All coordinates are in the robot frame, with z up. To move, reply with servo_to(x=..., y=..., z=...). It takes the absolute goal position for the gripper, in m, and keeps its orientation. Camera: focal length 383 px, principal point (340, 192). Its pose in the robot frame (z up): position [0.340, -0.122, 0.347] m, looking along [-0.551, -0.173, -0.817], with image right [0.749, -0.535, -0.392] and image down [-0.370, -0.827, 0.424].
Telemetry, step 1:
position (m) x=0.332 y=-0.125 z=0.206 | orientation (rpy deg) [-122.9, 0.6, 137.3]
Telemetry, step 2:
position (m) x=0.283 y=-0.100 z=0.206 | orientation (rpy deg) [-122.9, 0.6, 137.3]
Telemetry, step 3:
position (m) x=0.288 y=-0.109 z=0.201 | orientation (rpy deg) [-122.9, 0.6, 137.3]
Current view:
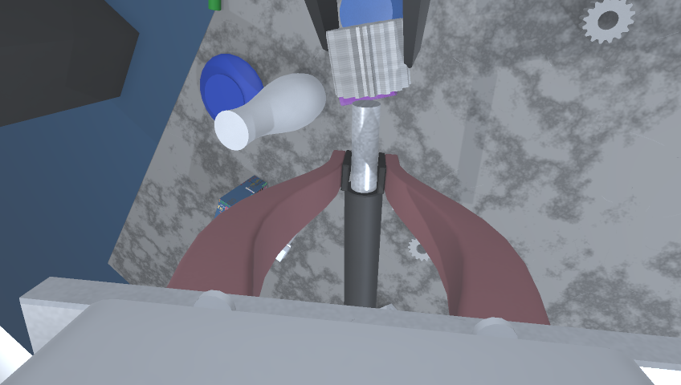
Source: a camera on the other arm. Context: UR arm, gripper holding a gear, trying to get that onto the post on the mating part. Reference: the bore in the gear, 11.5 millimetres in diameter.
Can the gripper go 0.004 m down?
servo_to(x=0.288, y=-0.109, z=0.197)

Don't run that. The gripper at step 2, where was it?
x=0.283 y=-0.100 z=0.206

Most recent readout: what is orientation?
[-122.9, 0.6, 137.3]
